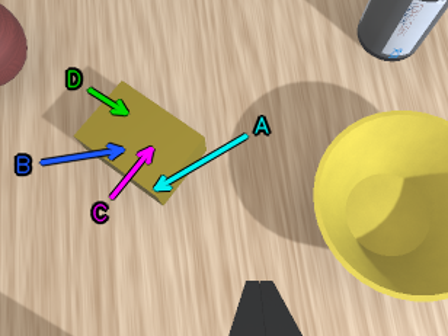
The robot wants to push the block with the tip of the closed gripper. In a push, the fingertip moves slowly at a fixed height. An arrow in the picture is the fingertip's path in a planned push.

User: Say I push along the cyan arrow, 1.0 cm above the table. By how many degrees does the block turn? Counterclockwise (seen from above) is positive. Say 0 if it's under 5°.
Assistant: -17
